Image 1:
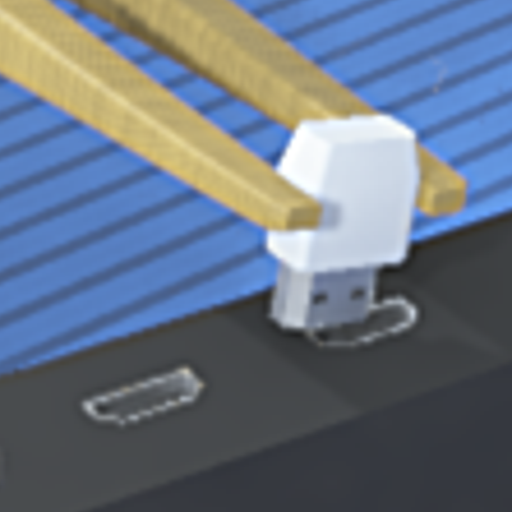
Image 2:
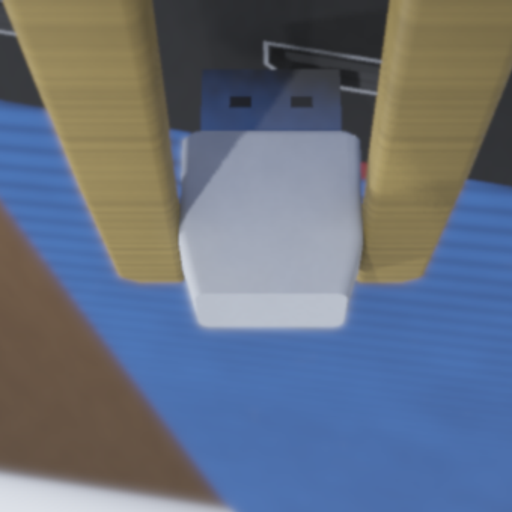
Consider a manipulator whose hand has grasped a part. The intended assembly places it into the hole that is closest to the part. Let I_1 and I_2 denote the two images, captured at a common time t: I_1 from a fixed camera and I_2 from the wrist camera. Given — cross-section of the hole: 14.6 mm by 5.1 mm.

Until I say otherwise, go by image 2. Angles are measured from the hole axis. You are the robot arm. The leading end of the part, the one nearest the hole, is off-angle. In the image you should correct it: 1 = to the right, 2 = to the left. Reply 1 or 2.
1

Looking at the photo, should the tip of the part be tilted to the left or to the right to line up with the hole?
To the right.

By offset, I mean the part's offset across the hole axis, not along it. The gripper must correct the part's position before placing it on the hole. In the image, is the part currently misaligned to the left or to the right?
To the left

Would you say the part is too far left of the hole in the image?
Yes

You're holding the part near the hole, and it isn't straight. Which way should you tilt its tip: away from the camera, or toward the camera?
toward

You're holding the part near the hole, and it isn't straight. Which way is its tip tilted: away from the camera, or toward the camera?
away

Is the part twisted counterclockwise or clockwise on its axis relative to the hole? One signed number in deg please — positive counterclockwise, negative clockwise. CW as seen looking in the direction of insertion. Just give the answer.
0

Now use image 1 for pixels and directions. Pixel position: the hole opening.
(365, 325)

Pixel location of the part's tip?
(324, 318)

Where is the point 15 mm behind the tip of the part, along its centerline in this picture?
(342, 212)

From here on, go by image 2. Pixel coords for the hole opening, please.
(336, 70)

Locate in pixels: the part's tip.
(271, 82)

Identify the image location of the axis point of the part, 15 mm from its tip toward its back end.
(271, 206)

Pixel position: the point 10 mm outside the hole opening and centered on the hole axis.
(319, 153)

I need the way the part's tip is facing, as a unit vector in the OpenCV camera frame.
[0.00, -0.94, 0.34]

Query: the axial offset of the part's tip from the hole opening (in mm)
2.9

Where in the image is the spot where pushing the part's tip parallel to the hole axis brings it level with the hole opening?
(276, 58)

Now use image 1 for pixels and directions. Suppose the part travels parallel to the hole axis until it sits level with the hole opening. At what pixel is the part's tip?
(323, 337)

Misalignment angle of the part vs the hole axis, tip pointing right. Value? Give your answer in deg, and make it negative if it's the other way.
-7

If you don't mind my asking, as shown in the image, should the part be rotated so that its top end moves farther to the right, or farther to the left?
Its top end should move 7° farther to the left.
